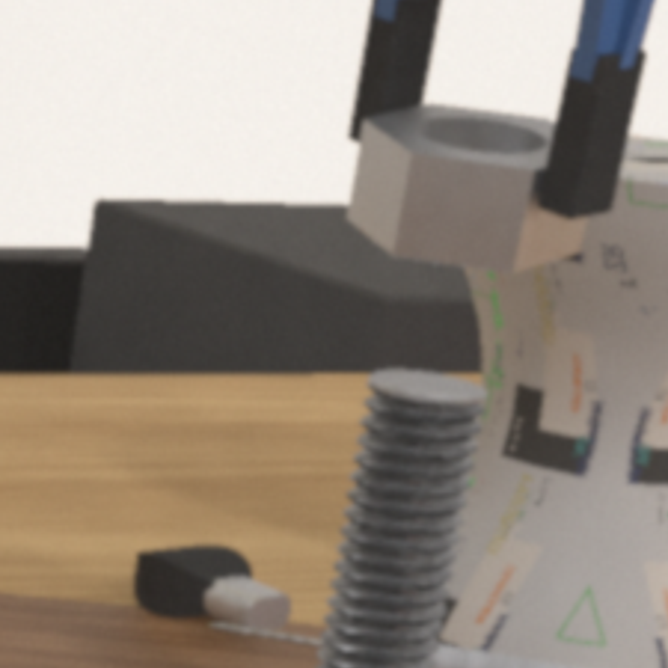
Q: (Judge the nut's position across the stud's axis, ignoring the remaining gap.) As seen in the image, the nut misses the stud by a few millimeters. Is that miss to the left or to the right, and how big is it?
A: To the right, 1 mm

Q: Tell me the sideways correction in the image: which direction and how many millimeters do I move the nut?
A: Left, 1 mm

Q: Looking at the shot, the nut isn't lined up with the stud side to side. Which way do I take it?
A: Left

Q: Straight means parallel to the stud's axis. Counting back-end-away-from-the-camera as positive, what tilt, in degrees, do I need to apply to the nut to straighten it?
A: 9 degrees

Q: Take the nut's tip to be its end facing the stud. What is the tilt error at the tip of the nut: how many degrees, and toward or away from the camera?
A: 9° away from the camera
